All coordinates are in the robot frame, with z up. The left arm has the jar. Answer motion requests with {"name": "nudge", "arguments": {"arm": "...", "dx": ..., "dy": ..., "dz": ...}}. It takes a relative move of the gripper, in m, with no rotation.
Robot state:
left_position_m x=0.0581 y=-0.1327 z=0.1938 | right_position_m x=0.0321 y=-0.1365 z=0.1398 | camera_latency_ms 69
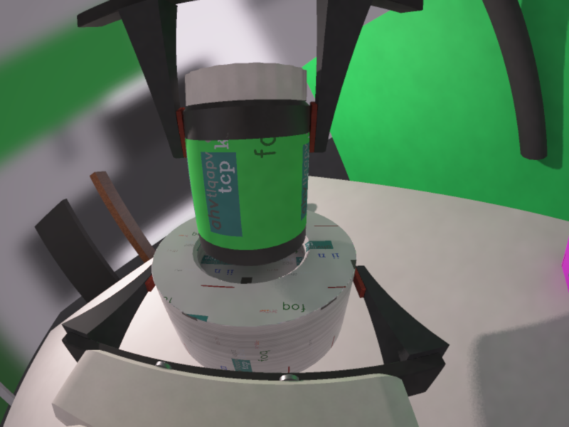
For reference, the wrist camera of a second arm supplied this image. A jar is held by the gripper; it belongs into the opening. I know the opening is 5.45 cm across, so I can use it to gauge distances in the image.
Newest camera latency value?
69 ms
